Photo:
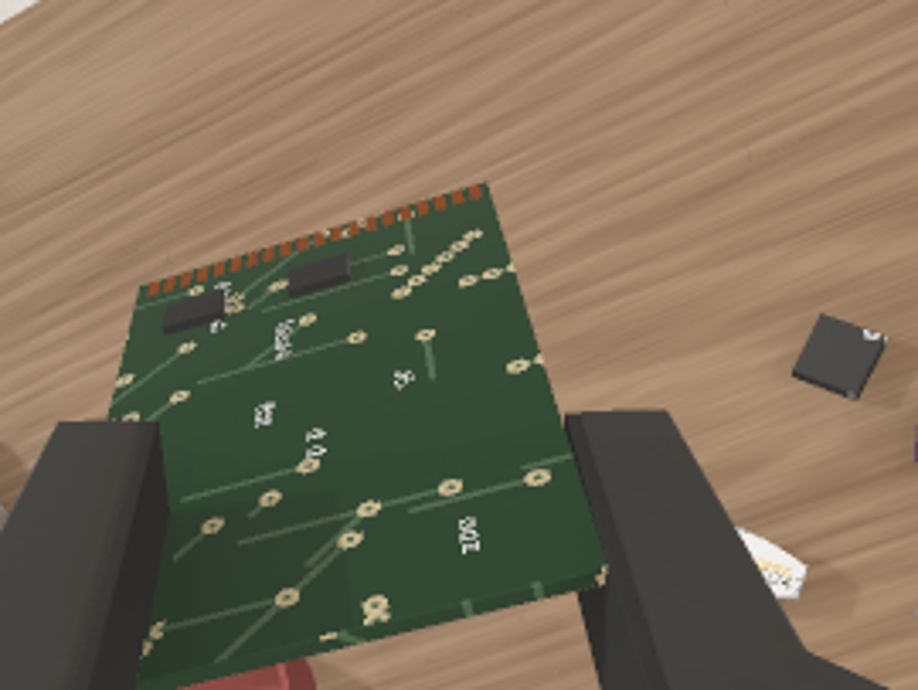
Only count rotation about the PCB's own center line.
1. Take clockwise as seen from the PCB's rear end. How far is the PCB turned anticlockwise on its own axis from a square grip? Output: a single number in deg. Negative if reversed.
15.8
